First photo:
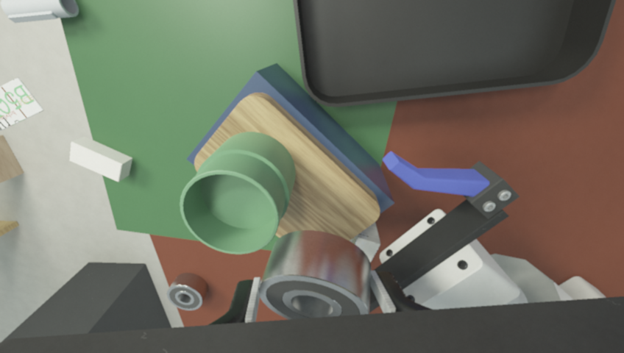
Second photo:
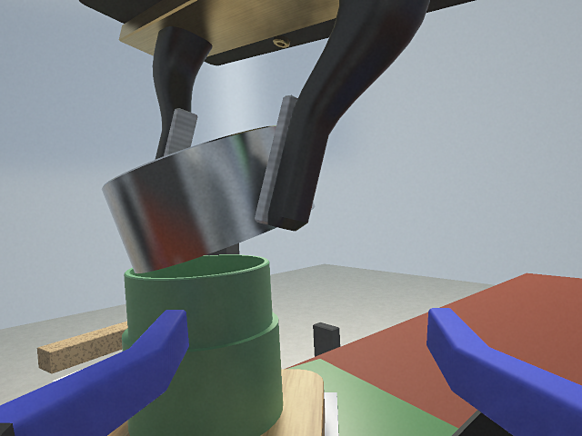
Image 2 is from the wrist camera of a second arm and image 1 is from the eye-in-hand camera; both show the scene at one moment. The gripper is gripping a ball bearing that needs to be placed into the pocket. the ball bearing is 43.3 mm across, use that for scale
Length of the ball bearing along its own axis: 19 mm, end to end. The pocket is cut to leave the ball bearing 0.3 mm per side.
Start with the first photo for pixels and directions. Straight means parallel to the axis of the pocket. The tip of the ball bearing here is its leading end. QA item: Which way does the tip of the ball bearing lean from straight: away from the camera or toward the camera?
The tip leans 16° toward the camera.
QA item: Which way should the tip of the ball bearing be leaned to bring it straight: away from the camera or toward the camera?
The tip should be leaned 16° away from the camera.
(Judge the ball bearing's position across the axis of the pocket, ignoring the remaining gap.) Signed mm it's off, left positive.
-45.4 mm
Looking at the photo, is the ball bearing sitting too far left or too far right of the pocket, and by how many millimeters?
Too far right, 45.4 mm
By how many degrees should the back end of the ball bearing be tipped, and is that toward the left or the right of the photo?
4°, toward the right.
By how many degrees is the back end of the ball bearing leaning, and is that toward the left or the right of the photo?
4°, toward the left.
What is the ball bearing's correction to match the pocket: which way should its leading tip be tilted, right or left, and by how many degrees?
Left, 4 degrees
